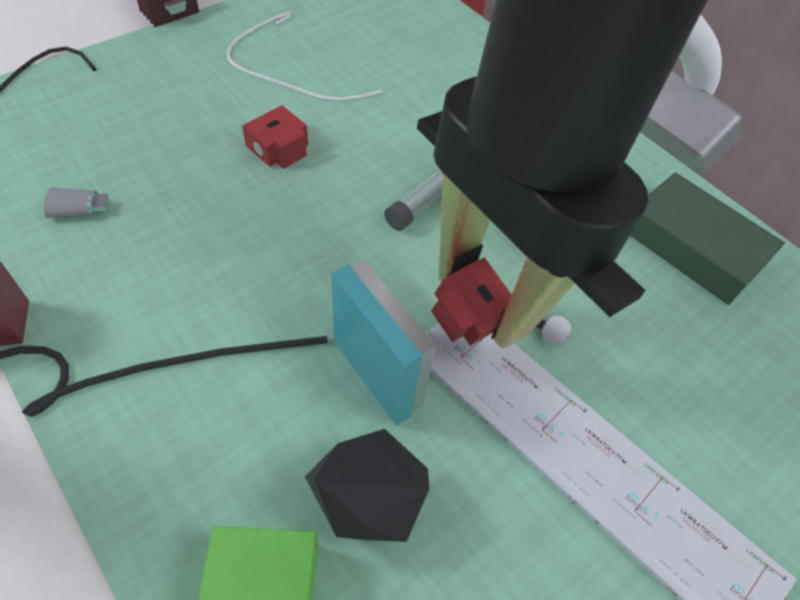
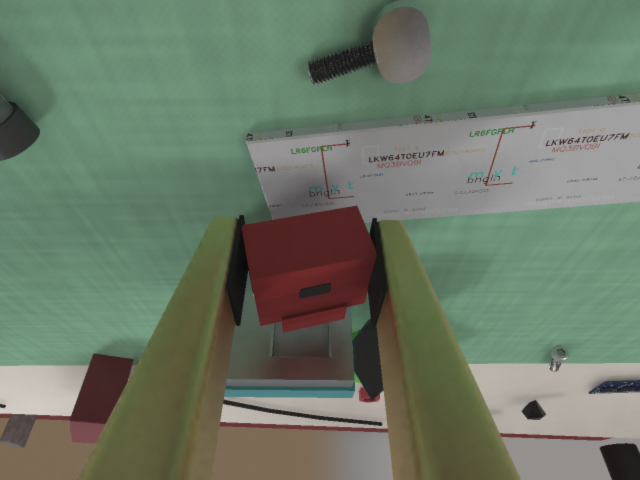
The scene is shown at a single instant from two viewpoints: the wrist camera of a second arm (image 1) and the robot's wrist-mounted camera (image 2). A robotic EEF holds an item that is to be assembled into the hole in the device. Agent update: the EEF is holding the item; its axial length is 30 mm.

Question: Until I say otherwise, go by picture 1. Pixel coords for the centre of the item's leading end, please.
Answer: (446, 319)
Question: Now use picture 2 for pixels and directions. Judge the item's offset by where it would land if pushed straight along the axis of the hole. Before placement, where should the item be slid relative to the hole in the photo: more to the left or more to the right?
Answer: It should be slid more to the left.
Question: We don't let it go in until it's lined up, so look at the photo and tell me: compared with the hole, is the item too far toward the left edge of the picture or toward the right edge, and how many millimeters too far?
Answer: Toward the right edge, 1.7 mm
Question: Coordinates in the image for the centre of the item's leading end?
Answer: (306, 299)
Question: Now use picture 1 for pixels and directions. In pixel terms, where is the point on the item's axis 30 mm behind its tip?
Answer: (496, 290)
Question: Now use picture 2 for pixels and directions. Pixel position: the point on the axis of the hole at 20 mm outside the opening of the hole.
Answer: (301, 301)
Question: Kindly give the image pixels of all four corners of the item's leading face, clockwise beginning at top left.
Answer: (273, 281), (327, 270), (342, 319), (284, 332)
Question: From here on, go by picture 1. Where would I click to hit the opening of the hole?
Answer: (407, 337)
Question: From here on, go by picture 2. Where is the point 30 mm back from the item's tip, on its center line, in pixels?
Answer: (308, 241)
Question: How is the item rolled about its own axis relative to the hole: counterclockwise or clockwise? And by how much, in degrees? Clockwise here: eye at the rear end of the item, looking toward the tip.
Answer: counterclockwise, 14.3°
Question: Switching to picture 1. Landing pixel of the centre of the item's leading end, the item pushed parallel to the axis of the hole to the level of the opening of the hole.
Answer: (409, 340)
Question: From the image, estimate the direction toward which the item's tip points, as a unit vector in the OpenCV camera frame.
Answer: [-0.81, 0.45, -0.37]
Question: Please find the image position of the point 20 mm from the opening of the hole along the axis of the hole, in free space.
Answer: (443, 316)
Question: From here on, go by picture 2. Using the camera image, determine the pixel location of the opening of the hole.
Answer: (301, 328)
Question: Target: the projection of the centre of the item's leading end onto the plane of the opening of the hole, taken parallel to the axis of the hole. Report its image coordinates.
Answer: (306, 327)
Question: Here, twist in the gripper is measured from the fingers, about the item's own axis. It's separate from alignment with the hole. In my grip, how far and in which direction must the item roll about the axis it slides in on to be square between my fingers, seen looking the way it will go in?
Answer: 14.3° clockwise
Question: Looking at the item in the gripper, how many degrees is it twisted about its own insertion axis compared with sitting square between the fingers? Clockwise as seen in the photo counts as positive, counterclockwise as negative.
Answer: -14.3°
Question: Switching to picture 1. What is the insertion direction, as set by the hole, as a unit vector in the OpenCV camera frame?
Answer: [-0.81, 0.45, -0.37]
